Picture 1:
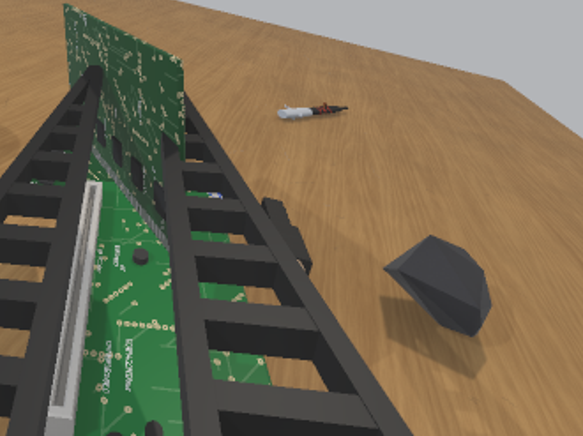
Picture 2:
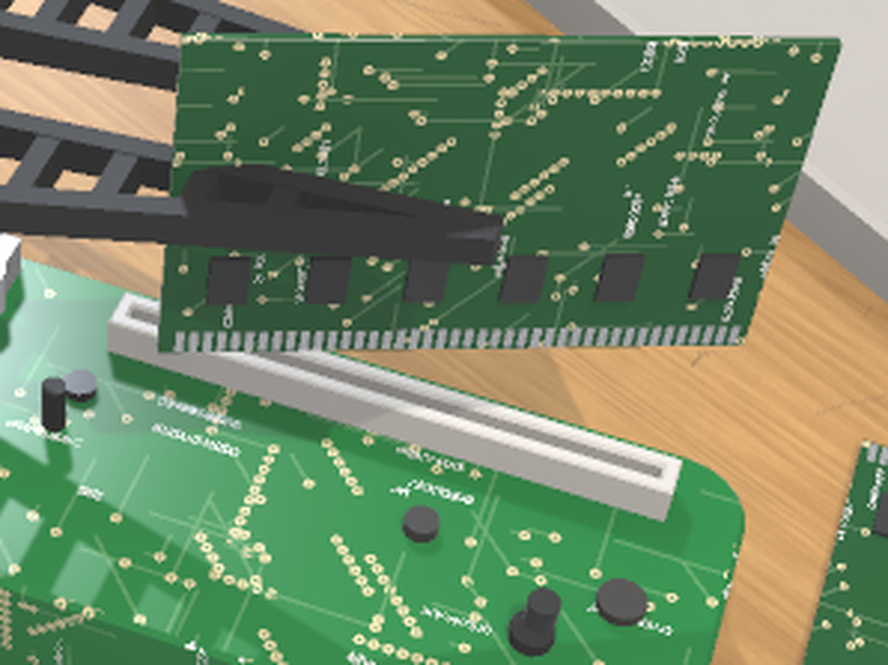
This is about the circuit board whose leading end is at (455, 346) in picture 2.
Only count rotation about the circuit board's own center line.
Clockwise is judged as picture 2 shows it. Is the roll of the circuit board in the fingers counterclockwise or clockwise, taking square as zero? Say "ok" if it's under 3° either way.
Counterclockwise
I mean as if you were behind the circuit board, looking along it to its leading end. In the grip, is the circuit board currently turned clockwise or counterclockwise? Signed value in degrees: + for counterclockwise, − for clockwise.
26
